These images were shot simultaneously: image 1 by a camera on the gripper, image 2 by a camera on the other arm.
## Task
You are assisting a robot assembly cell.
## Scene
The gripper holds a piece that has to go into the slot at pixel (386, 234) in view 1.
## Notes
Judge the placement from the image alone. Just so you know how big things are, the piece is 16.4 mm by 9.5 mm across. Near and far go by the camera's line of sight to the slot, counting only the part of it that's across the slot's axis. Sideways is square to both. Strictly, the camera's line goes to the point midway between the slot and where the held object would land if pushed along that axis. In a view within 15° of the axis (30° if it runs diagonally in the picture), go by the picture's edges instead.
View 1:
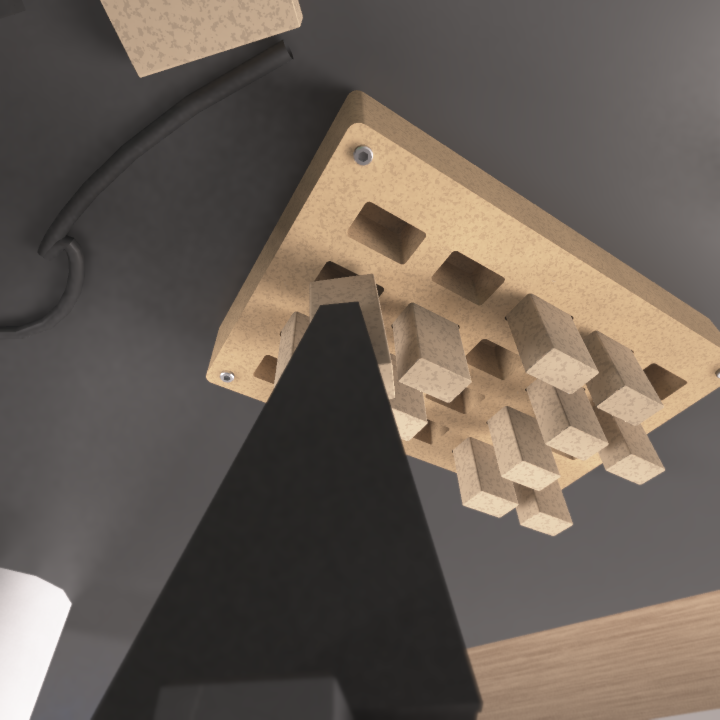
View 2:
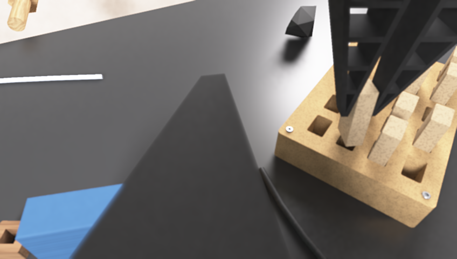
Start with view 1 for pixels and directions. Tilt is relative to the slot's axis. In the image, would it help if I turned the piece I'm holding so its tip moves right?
Yes
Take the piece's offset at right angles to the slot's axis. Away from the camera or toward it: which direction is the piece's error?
Away from the camera.
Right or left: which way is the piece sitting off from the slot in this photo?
left
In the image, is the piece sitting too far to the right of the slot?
No
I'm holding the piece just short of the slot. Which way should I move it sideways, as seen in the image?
Right.
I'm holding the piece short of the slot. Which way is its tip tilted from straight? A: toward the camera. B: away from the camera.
B
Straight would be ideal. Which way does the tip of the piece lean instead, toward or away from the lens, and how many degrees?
Away from the lens, 5°
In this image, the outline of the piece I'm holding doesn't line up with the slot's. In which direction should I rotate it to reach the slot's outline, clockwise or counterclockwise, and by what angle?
Clockwise, 38°.
